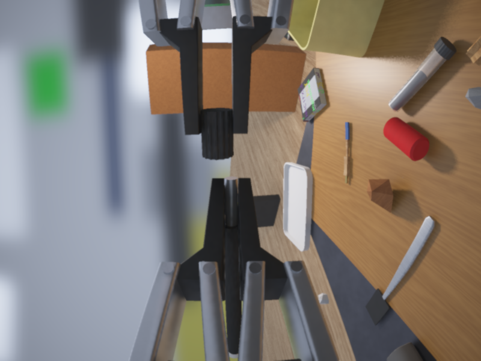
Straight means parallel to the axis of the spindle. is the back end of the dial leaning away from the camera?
no
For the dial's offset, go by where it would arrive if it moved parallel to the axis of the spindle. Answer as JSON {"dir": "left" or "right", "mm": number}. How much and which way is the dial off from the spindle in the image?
{"dir": "left", "mm": 6}
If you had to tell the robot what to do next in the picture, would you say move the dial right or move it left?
I'd say move it right.
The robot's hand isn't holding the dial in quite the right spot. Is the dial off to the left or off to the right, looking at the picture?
It's off to the left.
